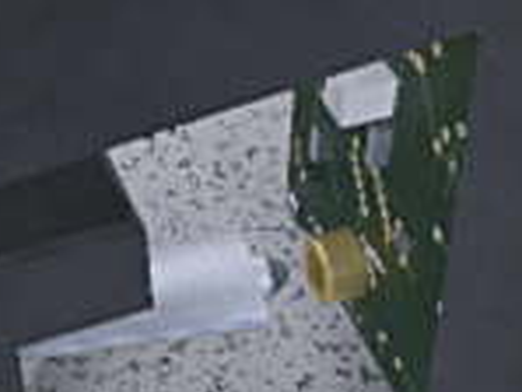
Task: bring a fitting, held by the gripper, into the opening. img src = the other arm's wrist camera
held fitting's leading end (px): (286, 272)
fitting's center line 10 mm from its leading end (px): (216, 285)
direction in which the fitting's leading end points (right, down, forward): [0.96, -0.21, 0.17]
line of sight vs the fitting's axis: 75°
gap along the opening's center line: 10.5 mm
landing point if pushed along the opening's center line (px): (355, 253)
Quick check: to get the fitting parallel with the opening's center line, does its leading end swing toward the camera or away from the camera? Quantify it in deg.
3° away
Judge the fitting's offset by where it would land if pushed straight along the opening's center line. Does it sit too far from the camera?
No.
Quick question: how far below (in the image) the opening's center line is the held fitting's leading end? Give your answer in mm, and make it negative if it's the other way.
-1.1
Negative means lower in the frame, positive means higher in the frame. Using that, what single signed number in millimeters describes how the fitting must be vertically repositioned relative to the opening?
-1.1 mm
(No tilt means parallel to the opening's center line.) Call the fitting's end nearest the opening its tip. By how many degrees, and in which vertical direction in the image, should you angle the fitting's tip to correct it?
4° up
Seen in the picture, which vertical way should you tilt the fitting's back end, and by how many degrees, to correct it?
Down, 4°
